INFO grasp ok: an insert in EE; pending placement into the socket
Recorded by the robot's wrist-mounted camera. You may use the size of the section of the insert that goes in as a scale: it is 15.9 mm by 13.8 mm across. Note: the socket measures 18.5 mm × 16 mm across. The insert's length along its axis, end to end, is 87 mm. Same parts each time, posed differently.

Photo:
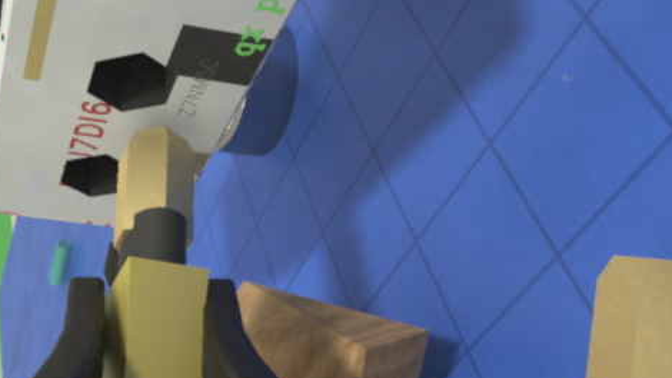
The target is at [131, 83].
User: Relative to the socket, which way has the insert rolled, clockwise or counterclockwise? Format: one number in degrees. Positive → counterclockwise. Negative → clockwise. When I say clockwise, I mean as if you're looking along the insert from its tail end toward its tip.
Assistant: -2

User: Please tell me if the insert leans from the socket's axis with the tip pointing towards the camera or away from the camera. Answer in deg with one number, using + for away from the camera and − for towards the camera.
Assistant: 0
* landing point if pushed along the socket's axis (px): [157, 130]

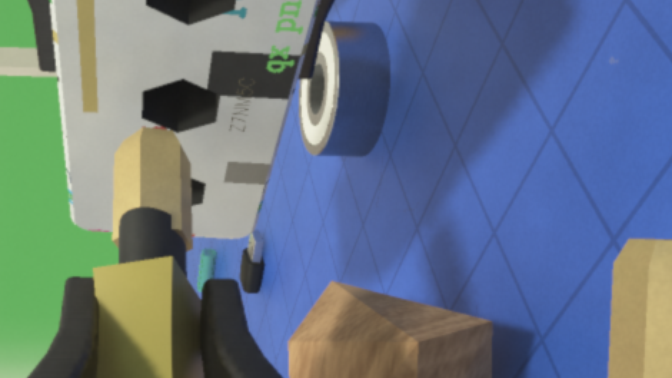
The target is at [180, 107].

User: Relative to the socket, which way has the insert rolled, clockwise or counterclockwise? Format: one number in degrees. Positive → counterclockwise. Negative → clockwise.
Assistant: 20

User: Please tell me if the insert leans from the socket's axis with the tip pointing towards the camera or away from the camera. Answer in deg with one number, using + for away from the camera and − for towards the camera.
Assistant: 0
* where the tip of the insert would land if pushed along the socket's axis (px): [154, 107]
